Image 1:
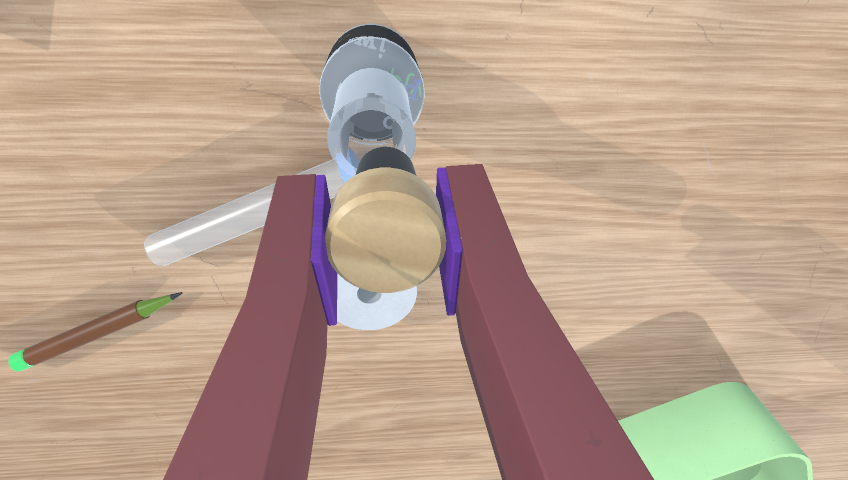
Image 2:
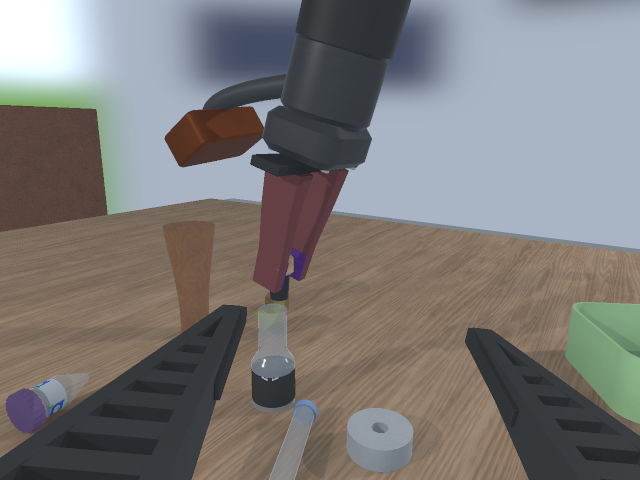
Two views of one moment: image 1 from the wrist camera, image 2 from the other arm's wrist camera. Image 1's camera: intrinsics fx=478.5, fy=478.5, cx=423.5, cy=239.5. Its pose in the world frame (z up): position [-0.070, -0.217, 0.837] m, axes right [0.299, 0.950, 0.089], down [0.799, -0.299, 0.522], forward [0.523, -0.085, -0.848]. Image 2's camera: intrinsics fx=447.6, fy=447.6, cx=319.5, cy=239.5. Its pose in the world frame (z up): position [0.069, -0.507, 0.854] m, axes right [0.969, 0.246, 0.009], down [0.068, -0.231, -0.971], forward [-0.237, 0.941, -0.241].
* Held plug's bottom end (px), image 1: (386, 173)
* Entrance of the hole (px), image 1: (372, 142)
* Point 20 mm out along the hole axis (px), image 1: (371, 178)
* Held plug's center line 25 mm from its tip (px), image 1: (386, 233)
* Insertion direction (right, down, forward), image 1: [-0.09, -0.52, 0.85]
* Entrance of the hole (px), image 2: (272, 308)
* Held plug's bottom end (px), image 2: (279, 297)
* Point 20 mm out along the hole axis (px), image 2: (271, 281)
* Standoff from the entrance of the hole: 8.4 mm
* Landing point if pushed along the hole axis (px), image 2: (279, 308)
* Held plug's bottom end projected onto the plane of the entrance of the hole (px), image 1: (385, 159)
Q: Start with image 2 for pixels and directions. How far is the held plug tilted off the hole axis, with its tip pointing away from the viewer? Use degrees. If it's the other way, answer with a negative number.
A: +1
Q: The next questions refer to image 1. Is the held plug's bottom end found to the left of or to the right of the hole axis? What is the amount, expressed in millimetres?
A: Right, 2.9 mm
